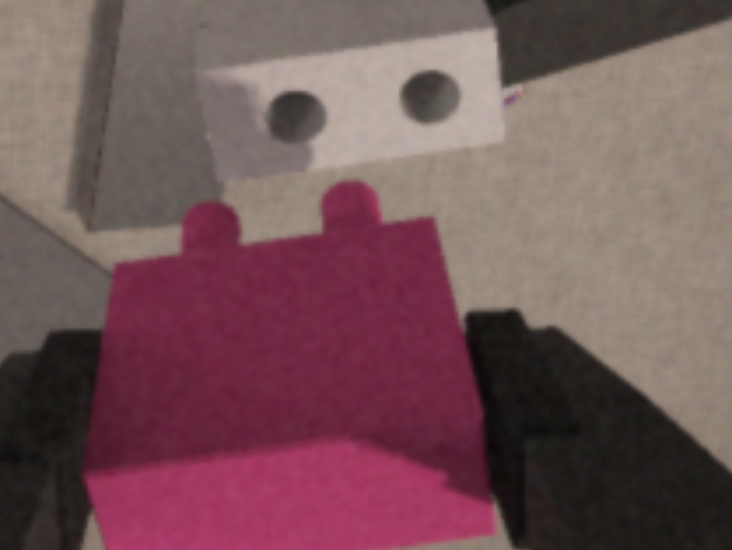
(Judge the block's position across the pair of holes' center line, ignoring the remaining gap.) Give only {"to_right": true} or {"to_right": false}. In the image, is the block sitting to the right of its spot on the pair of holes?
{"to_right": false}
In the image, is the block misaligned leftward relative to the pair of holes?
Yes
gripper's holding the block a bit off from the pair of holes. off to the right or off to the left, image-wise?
to the left
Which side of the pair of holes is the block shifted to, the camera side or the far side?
The far side, 8.0 mm.
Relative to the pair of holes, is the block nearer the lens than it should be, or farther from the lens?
Farther
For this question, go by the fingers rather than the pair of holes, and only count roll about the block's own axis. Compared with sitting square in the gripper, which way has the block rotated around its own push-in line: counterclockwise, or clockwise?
It has rotated counterclockwise, by 7 degrees.
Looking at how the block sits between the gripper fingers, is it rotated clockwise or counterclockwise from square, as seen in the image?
Counterclockwise
